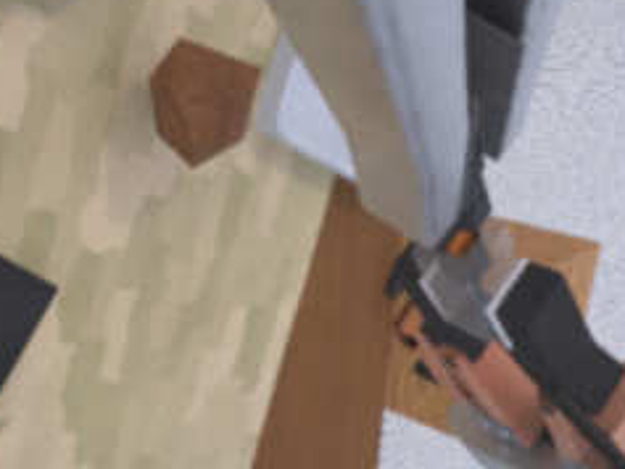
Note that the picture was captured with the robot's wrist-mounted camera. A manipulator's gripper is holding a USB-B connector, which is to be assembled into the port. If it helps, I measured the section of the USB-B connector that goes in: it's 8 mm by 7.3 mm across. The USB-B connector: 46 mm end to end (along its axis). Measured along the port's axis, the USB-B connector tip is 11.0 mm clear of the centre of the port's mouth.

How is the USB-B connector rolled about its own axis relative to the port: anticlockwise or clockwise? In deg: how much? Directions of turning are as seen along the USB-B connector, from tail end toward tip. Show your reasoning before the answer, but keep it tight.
Across its tip, its midline runs from (457, 231) to (480, 199)
Matched to the port, that would run from (457, 231) to (480, 199)
So it's rolled about 0°
Answer: 0°

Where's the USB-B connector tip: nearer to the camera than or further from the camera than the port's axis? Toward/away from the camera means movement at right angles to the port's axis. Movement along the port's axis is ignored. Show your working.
Tip at (469, 215), port at (458, 238)
Gap along the axis ≈ 11.0 mm
Pushed straight in, it lands at (479, 245)
Its miss has a component of 14.3 px nearer to the camera
Scale that way ≈ 4.15 px/mm
Offset = 14.3 / 4.15 = 3.4 mm
Answer: nearer

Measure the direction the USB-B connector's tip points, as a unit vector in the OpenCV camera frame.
[0.28, 0.45, 0.85]

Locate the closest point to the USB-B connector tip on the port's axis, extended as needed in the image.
(446, 207)
